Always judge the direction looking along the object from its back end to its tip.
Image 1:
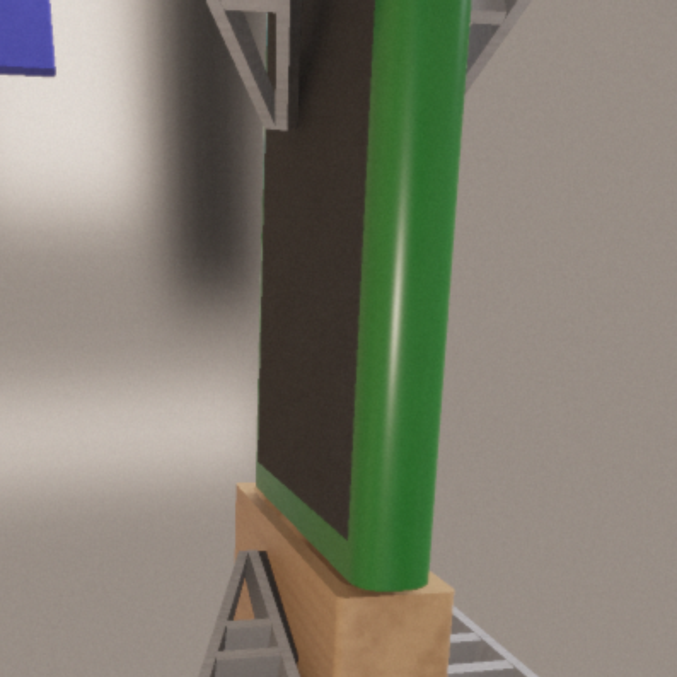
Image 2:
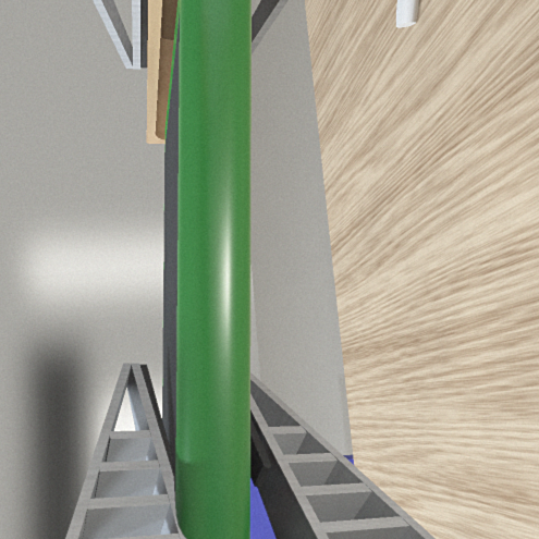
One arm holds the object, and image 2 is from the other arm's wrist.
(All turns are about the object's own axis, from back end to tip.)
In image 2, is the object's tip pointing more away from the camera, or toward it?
away

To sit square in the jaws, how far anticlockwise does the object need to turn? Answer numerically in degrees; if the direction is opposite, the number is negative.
-14

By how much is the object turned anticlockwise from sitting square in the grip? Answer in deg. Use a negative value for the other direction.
14
